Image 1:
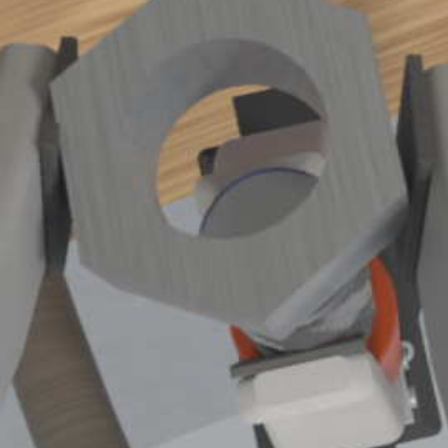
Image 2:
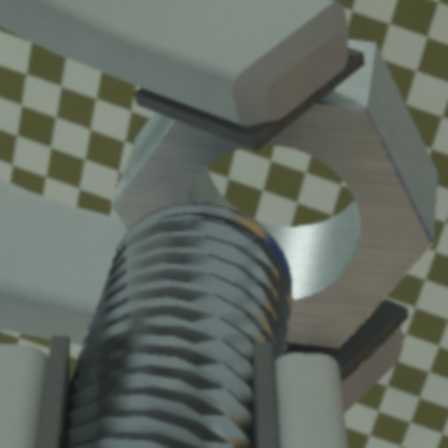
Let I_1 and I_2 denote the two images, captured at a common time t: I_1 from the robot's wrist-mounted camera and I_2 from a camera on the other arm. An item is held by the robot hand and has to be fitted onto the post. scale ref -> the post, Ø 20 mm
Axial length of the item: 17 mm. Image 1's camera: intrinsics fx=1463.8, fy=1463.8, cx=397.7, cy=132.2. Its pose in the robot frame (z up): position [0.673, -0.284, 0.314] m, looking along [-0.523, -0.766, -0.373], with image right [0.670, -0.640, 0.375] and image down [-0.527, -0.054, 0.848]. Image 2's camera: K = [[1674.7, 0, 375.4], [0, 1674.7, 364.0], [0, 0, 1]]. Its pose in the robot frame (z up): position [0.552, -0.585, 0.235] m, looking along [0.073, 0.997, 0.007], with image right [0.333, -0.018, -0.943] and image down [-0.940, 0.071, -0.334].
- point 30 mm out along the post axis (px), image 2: [238, 143]
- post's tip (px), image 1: [278, 246]
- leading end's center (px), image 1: [248, 174]
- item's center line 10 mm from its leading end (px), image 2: [281, 182]
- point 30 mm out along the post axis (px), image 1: [249, 194]
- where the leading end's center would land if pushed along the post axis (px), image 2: [258, 290]

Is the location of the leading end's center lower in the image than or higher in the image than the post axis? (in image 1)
higher

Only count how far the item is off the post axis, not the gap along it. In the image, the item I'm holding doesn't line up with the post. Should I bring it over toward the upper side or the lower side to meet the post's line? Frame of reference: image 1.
lower
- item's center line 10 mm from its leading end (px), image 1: [235, 153]
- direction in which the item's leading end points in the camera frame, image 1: [0.03, 0.25, 0.97]

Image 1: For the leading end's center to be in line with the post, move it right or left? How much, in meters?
0.0021 m right
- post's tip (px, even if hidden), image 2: [204, 277]
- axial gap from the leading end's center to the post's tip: 0.0134 m
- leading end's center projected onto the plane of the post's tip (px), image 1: [261, 199]
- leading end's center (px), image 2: [272, 225]

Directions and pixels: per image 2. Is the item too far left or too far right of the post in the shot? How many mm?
Right, 6.0 mm

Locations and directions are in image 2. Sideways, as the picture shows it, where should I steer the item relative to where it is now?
Further left
